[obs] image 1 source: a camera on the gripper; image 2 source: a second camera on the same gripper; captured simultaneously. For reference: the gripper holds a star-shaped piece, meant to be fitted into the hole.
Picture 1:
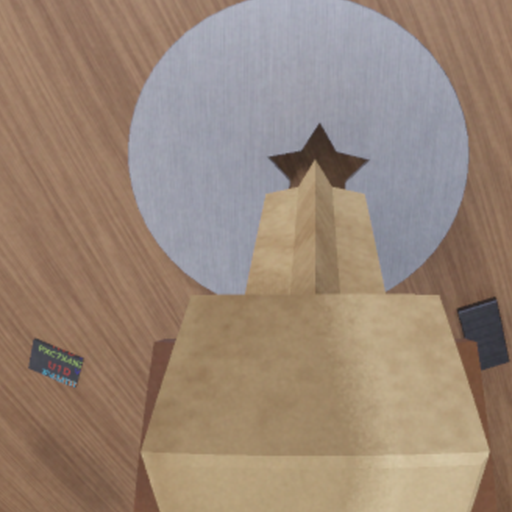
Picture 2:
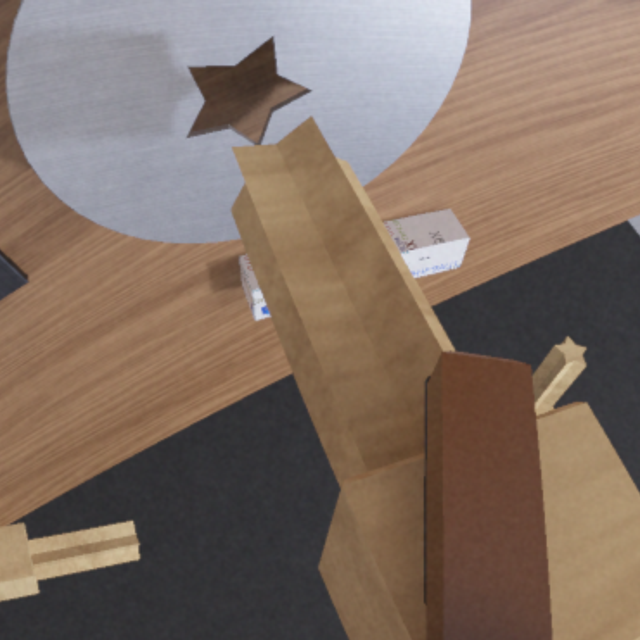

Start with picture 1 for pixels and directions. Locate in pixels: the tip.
(315, 208)
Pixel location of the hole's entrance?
(318, 173)
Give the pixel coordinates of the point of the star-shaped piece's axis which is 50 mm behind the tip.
(315, 294)
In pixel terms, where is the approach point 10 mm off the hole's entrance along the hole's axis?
(318, 183)
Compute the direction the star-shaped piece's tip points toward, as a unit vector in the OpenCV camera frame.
[0.00, -0.57, 0.82]
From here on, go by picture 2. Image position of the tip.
(284, 170)
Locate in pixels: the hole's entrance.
(244, 96)
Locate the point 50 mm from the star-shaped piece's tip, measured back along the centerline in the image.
(364, 339)
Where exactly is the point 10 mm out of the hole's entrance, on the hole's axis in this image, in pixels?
(253, 116)
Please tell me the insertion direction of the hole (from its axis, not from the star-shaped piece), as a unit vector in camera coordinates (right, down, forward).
[-0.42, -0.83, 0.36]
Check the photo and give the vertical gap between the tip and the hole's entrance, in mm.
35 mm
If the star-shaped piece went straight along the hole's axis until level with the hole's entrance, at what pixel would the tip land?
(248, 93)
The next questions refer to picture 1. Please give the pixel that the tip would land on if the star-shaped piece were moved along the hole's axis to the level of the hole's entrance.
(315, 170)
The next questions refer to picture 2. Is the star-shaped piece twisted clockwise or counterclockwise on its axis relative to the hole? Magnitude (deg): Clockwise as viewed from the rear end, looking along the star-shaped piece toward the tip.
Counterclockwise, 1.7°
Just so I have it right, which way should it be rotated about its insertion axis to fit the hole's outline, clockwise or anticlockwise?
Clockwise
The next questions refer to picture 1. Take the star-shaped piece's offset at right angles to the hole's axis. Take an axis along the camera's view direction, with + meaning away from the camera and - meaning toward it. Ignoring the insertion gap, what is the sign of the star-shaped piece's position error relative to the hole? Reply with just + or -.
-
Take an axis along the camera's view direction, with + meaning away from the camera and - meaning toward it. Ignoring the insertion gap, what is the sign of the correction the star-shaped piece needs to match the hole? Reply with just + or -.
+
